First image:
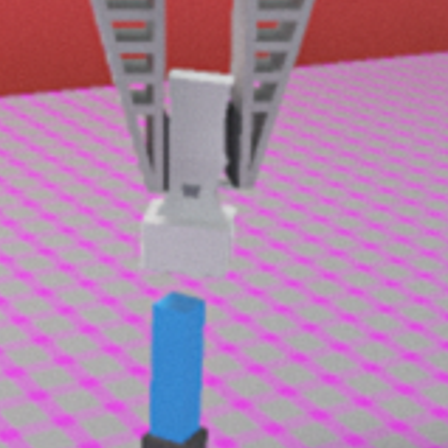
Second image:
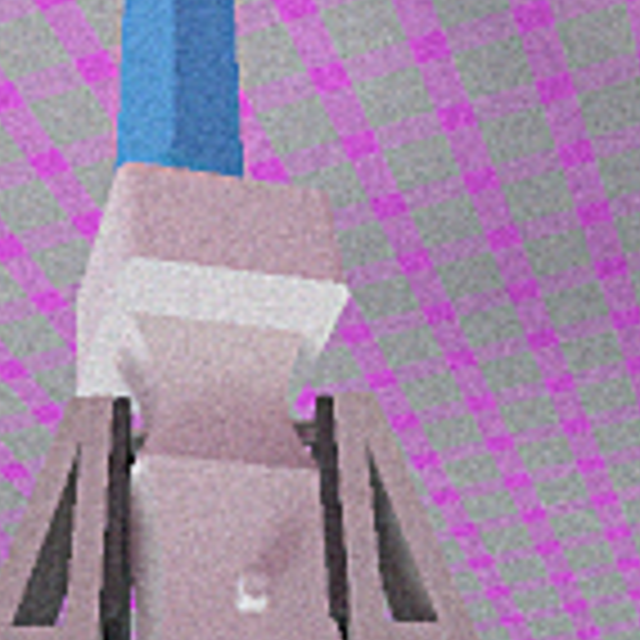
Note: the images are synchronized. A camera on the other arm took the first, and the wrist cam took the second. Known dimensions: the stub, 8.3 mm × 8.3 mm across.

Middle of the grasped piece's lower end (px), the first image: [187, 260]
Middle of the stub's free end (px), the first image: [179, 302]
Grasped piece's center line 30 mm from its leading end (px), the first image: [198, 121]
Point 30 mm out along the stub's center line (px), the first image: [183, 167]
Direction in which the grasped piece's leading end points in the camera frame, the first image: [-0.11, 0.93, 0.35]
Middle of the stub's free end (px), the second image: [179, 191]
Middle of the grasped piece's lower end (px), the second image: [200, 249]
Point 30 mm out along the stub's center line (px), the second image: [180, 500]
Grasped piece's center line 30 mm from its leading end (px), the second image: [230, 588]
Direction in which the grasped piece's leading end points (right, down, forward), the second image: [-0.09, -0.61, 0.79]
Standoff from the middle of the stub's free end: 8.6 mm
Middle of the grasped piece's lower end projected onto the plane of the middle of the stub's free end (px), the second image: [198, 174]
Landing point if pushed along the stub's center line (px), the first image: [185, 297]
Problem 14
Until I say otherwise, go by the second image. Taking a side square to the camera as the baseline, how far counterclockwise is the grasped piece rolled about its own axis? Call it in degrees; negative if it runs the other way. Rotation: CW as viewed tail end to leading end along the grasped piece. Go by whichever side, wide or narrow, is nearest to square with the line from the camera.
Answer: -19
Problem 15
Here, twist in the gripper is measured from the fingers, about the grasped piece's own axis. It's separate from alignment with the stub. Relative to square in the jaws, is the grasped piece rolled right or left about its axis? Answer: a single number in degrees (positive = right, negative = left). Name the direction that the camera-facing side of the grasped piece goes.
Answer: 16
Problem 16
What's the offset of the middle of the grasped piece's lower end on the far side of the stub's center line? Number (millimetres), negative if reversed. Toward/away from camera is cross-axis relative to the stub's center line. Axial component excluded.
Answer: -2.2
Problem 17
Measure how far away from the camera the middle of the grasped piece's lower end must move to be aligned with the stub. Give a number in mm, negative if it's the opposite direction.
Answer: 2.2
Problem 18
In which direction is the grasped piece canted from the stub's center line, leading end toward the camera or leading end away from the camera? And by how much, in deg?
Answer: Away, 3°
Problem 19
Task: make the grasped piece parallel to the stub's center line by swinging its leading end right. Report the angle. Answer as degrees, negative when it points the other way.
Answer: 3
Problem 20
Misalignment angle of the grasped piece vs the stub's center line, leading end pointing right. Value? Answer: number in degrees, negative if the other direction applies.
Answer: -3
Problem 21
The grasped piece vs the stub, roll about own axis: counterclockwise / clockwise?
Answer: Counterclockwise
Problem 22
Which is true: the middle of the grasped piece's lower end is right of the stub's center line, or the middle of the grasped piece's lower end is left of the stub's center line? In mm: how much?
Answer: Right, 1.7 mm
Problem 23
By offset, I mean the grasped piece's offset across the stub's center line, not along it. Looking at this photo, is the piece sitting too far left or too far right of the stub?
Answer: It's sitting too far right.
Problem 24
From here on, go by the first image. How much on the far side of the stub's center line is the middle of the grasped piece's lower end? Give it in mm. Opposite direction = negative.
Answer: 2.5
